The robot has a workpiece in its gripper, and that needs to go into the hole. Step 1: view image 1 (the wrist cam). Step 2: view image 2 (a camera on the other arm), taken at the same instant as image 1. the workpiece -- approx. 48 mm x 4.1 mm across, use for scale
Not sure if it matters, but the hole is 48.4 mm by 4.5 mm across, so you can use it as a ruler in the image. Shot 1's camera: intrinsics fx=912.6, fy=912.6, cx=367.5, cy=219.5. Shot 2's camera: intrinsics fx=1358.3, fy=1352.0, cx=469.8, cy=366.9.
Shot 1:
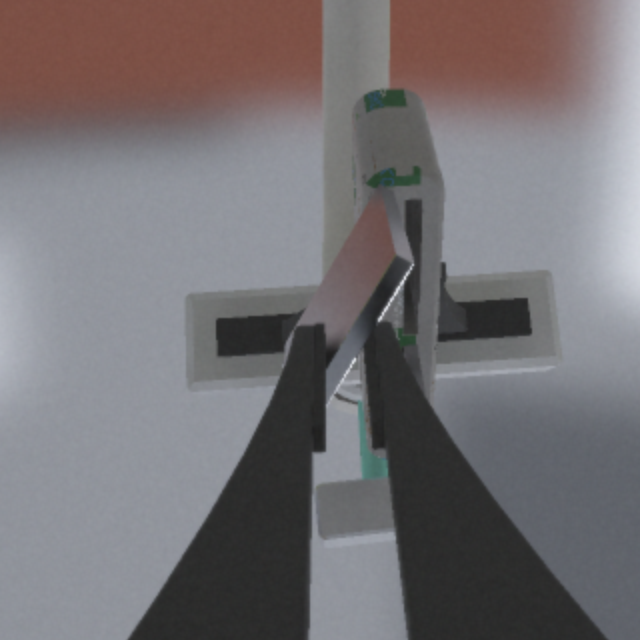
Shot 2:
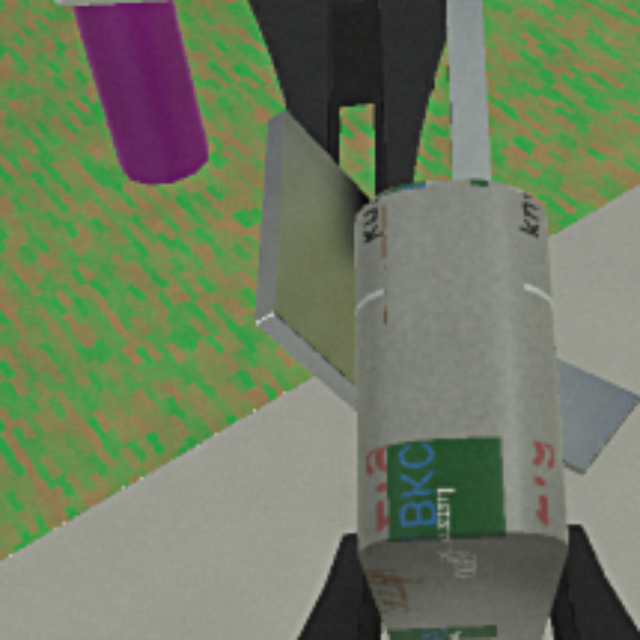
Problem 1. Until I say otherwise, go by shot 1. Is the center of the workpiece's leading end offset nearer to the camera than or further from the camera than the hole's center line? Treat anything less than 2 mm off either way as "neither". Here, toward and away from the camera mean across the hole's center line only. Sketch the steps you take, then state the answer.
Shot 1: leading end at (338, 268), hole at (412, 271)
Shot 2: leading end at (355, 399), hole at (474, 422)
Let g be the gap along the axis, d the offset away from shot 1's camera, and s the offset to the right in shot 1
s ≈ -18.7 mm
In shot 1 it looks -3.8 mm out along the axis: 0.68 g + 0.73 d + 0.04 s = -3.8
In shot 2 it looks 4.7 mm out along the axis: 0.95 g + 0.31 d - 0.03 s = 4.7
Solving: g = 8.2 mm, d = -11.8 mm
Final answer: nearer
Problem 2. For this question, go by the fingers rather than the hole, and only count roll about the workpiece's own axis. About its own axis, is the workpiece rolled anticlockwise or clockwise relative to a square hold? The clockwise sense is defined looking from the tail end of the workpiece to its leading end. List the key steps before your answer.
Across its leading end, its midline runs from (331, 264) to (345, 272)
Square in the fingers, that would run from (330, 269) to (346, 268)
So it's rolled about 32° clockwise
Final answer: clockwise
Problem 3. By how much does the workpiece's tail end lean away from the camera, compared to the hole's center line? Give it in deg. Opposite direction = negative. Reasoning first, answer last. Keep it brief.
If it were straight, the workpiece would be seen about 42° from end-on
It's seen about 19° from end-on
Its tail end leans 42 - 19 = 23° nearer to the camera, so its leading end points further from the camera
Final answer: -23
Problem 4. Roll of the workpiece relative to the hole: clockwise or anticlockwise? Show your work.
Across its leading end, its midline runs from (331, 264) to (345, 272)
Matched to the hole, that would run from (330, 269) to (346, 268)
So it's rolled about 32° clockwise
Final answer: clockwise
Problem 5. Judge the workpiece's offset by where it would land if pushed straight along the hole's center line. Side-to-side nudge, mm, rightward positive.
18.7 mm
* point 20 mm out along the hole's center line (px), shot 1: (421, 325)
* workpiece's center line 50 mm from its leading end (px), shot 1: (341, 351)
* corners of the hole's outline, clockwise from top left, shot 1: (405, 200), (423, 199), (418, 333), (402, 335)
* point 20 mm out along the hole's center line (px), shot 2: (469, 307)
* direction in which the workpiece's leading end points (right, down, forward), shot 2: [0.06, 0.72, -0.69]
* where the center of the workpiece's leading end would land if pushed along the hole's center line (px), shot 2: (356, 445)
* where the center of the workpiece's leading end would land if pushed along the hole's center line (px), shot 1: (336, 247)
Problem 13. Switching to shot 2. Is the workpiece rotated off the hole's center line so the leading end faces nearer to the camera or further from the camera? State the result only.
nearer
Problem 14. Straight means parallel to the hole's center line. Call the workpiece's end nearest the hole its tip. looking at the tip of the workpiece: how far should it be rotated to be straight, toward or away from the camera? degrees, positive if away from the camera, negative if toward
+23°
